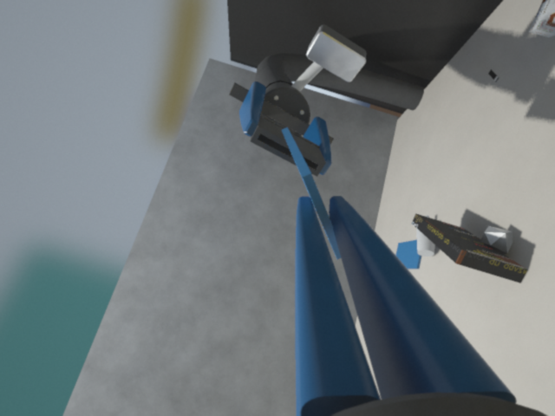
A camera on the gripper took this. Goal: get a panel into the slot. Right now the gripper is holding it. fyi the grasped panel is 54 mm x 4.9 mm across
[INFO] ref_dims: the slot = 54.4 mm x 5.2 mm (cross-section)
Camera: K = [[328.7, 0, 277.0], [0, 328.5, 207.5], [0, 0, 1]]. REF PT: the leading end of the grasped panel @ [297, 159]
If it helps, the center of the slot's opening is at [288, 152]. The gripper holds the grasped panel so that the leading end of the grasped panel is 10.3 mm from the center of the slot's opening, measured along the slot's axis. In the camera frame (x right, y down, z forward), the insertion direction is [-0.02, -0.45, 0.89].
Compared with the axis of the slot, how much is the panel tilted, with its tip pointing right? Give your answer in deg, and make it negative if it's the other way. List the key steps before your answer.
Tip at [297, 159]
50 mm back along its center line: [308, 184]
If it were straight, that would be at [303, 184]
The difference has a component of 5.1 px right
At about 1.55 px/mm, that's 5.1 / 1.55 = 3.3 mm
Its back end leans asin(3.3 / 50) = 4° that way, so its tip points left
So: -4
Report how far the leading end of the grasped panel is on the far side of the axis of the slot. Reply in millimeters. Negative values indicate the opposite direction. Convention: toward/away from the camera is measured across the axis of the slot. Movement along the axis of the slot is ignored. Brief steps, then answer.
Tip at [297, 159], slot at [288, 152]
Gap along the axis ≈ 10.3 mm
Pushed straight in, it lands at [296, 155]
Its miss has a component of 5.0 px farther from the camera
Scale that way ≈ 1.19 px/mm
Offset = 5.0 / 1.19 = 4.2 mm
So: 4.2
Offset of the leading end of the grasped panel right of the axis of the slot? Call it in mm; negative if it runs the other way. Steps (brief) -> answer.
Tip at [297, 159], slot at [288, 152]
Gap along the axis ≈ 10.3 mm
Pushed straight in, it lands at [296, 155]
Its miss has a component of 7.0 px right
Scale that way ≈ 1.24 px/mm
Offset = 7.0 / 1.24 = 5.6 mm
So: 5.6
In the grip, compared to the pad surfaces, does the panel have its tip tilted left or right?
Left
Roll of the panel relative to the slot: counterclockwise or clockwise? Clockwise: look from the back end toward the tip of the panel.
Clockwise
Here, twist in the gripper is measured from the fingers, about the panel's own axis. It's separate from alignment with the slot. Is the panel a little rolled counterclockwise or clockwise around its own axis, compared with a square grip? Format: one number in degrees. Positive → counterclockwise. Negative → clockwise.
23
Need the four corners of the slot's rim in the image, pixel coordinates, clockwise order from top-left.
[260, 133], [318, 164], [315, 170], [257, 139]
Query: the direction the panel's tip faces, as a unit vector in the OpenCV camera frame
[-0.09, -0.44, 0.89]
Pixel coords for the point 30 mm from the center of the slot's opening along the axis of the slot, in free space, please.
[291, 164]
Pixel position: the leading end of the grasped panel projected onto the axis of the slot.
[289, 156]
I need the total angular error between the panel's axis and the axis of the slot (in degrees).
4
